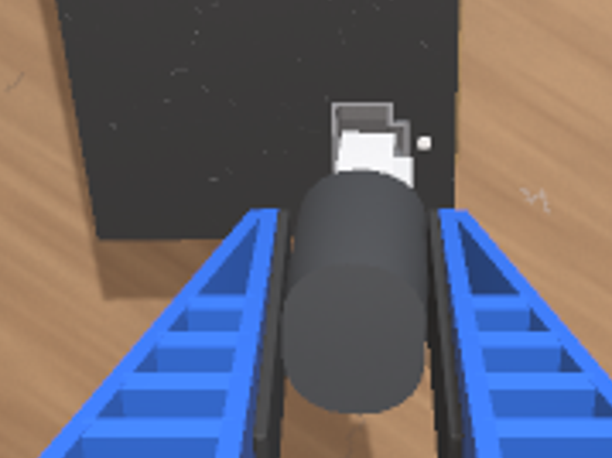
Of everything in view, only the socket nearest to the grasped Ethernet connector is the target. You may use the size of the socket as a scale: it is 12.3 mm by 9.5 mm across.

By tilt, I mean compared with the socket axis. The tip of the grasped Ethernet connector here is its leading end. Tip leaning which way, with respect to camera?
Away from the camera.
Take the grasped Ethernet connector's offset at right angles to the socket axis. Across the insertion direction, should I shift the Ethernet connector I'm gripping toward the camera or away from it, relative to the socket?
I should shift it away from the camera.
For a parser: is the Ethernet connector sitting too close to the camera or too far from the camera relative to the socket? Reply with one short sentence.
It is too close to the camera.
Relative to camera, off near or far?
Near
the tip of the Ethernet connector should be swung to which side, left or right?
left
